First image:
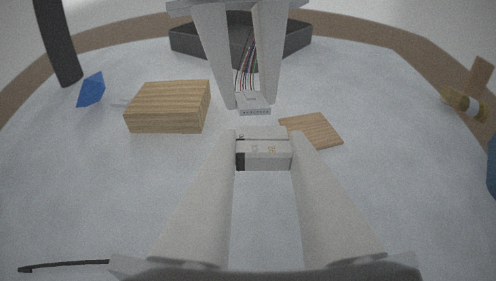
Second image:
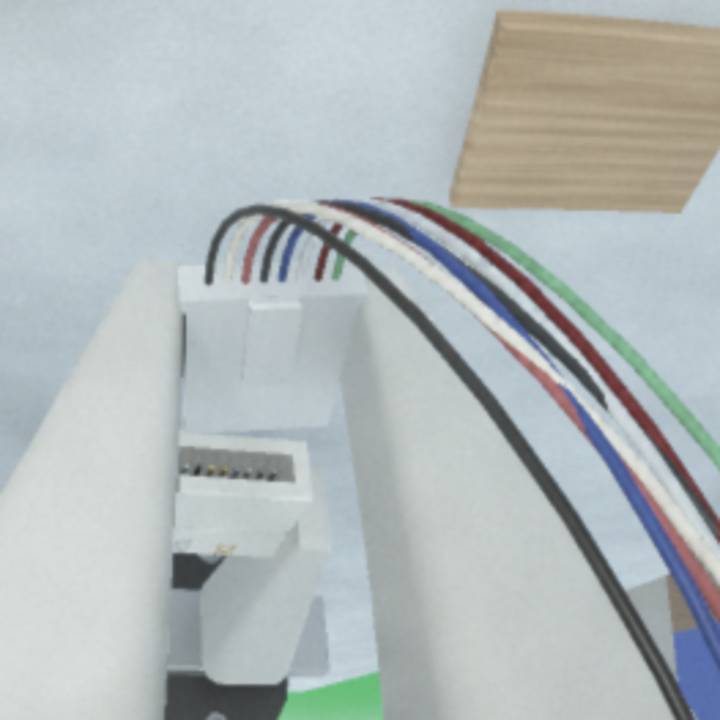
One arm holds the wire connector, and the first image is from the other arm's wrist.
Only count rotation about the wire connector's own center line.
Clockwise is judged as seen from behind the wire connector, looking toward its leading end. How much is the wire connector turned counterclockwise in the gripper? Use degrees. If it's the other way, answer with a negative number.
5
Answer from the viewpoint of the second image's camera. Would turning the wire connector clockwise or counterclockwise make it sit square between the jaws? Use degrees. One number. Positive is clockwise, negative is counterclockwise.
5
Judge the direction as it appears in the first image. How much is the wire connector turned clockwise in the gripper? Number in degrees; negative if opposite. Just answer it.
5
